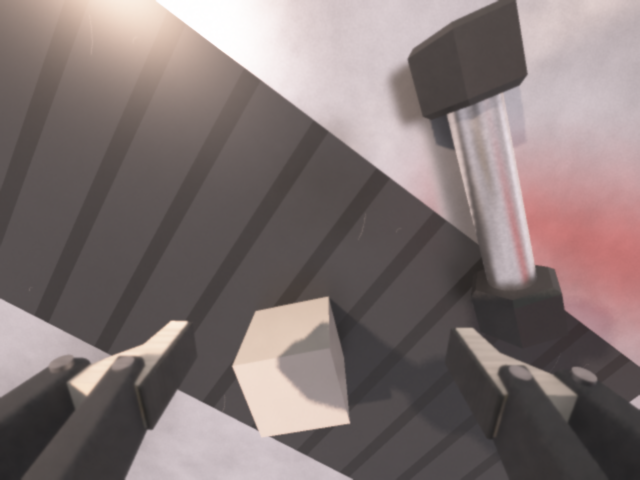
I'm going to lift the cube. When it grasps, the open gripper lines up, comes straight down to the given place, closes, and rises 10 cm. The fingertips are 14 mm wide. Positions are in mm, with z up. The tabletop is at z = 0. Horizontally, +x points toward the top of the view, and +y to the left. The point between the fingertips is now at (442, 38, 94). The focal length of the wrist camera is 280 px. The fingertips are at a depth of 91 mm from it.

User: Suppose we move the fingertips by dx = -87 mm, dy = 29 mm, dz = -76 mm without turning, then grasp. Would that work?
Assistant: No

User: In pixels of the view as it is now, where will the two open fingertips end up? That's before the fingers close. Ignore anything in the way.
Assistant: (220, 373) and (340, 376)

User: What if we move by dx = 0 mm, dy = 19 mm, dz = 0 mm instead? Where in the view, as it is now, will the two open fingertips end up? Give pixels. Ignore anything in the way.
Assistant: (136, 339) and (386, 344)

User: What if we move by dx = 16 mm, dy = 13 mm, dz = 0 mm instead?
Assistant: (148, 295) and (412, 301)

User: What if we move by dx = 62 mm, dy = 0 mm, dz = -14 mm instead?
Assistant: (188, 139) and (456, 143)

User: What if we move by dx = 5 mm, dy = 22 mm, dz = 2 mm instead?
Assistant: (122, 329) and (381, 335)

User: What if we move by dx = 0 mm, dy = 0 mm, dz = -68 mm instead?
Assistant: (248, 260) and (396, 263)

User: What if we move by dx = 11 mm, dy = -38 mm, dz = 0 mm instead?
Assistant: (310, 311) and (574, 317)

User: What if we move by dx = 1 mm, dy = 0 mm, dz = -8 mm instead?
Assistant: (204, 323) and (438, 328)

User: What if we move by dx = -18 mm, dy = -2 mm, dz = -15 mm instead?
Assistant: (223, 352) and (429, 357)
